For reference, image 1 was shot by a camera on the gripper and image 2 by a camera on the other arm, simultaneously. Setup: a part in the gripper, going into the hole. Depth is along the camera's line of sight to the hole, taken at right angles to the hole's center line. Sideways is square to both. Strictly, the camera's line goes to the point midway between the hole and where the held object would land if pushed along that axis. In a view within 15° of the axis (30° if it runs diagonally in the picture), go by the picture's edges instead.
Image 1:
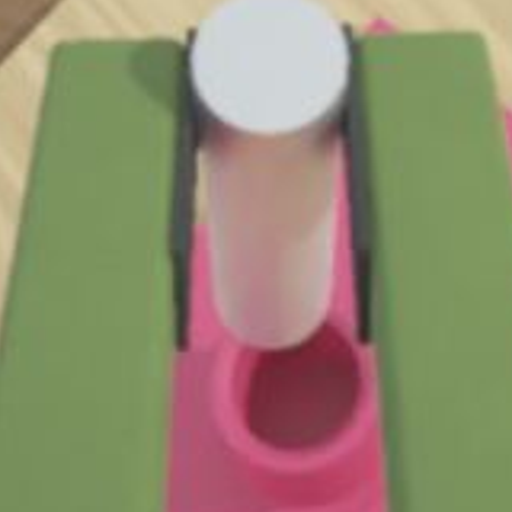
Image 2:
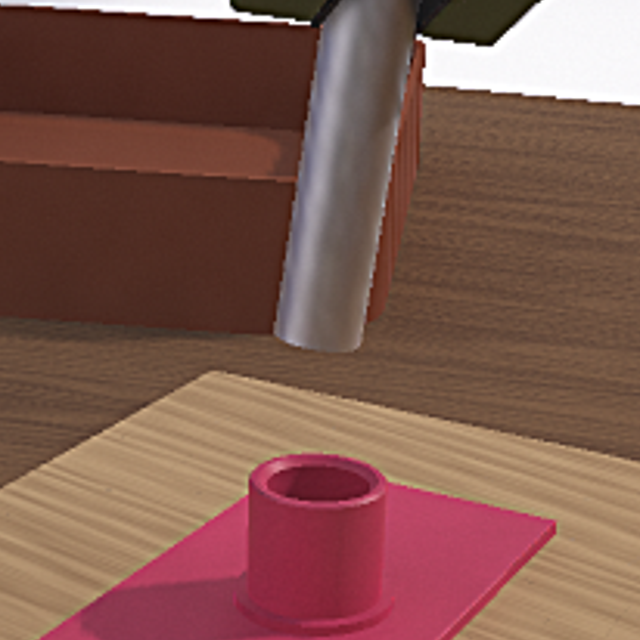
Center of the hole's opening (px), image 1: (294, 378)
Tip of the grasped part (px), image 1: (272, 288)
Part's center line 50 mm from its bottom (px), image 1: (270, 114)
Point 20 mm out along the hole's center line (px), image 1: (273, 330)
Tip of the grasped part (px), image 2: (317, 337)
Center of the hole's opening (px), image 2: (318, 478)
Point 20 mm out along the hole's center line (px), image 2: (323, 354)
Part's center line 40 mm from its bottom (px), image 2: (361, 69)
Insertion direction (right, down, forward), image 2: [-0.05, 0.90, 0.43]
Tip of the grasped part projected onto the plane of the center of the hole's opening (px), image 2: (312, 467)
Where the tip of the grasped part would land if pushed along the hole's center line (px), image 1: (294, 342)
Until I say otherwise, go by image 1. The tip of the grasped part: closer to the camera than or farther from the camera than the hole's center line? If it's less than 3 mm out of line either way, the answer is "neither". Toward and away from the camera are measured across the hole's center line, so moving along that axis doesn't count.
Farther
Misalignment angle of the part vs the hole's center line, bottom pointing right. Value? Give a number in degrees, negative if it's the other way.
-6.5
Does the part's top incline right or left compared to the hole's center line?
Right
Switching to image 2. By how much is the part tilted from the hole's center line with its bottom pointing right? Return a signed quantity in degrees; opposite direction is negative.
-6.8
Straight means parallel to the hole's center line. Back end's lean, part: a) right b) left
a
